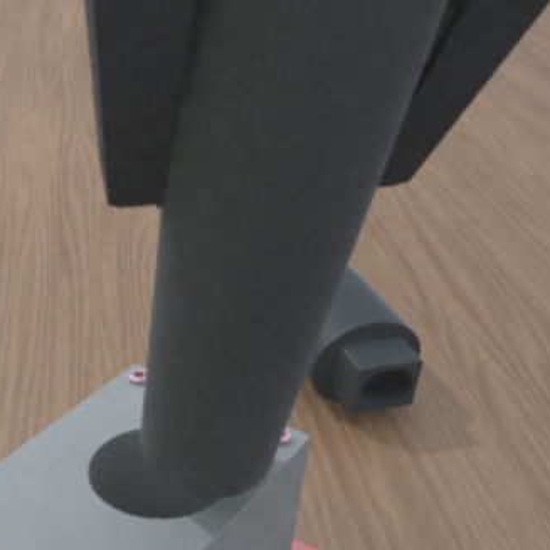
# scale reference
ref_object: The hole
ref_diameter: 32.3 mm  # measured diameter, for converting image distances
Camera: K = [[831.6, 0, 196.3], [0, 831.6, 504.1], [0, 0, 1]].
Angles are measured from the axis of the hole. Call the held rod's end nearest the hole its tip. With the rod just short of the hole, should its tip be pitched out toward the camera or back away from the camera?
Out toward the camera
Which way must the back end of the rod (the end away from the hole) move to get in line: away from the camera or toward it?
Away from the camera
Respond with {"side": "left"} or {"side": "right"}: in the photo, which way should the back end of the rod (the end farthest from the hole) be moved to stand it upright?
{"side": "left"}
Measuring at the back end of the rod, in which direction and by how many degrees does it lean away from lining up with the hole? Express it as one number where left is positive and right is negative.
-4.2°
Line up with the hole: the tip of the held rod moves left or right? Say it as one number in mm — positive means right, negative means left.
-10
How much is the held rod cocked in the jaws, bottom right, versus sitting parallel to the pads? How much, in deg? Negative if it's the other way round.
0.2
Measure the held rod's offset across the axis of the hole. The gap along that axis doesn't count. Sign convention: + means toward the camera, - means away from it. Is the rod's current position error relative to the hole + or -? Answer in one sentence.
The error is -.
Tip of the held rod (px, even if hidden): (207, 443)
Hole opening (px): (159, 470)
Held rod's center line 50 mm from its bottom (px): (243, 288)
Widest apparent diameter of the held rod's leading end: 117 px
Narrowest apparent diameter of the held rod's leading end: 99 px
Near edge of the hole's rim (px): (156, 519)
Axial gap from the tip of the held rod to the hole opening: 7 mm
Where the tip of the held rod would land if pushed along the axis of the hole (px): (205, 468)
